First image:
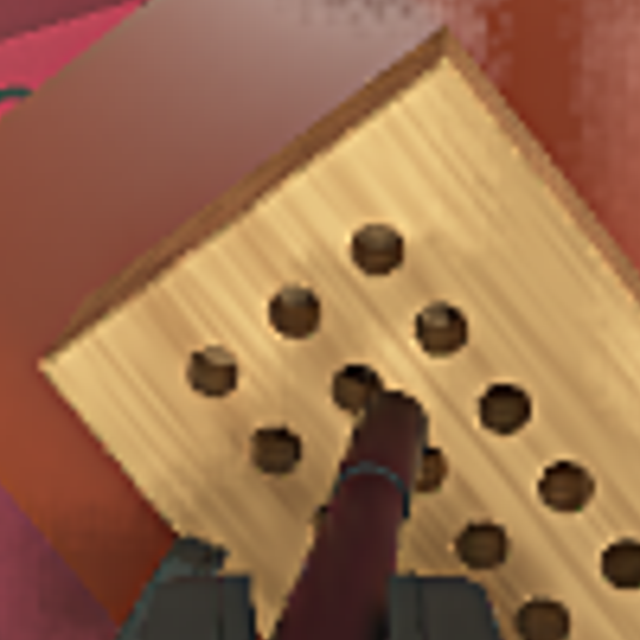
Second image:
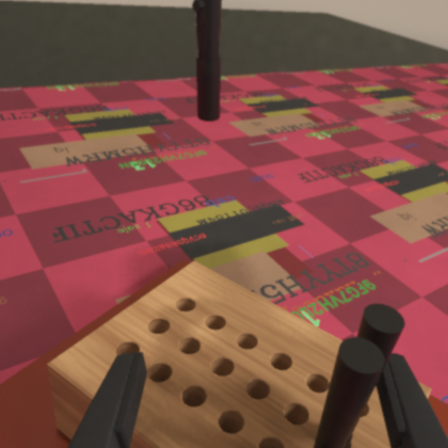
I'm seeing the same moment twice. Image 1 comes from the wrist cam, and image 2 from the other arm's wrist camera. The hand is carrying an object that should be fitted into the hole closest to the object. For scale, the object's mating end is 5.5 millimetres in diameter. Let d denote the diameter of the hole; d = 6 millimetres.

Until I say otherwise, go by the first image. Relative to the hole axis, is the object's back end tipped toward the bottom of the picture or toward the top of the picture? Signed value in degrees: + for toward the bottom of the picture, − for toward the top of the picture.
1

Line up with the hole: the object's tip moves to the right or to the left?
Left

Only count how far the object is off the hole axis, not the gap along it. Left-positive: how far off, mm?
-3.2 mm

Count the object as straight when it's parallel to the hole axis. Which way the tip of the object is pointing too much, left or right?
It points too much to the right.

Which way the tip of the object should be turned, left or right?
It should be turned to the left.

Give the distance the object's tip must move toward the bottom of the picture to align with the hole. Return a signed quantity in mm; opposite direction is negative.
2.2

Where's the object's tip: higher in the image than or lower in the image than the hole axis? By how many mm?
2.2 mm higher
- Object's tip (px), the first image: (393, 423)
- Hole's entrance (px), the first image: (376, 250)
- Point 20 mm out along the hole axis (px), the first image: (369, 303)
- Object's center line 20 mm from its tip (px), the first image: (358, 540)
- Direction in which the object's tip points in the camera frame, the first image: [0.15, -0.17, 0.97]
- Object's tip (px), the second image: (208, 117)
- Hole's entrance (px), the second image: (185, 304)
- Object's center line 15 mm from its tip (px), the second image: (208, 53)
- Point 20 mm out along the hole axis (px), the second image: (189, 250)
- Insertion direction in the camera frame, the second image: [-0.13, 0.84, 0.52]
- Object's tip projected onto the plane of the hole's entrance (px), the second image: (194, 298)
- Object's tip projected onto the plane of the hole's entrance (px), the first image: (406, 231)
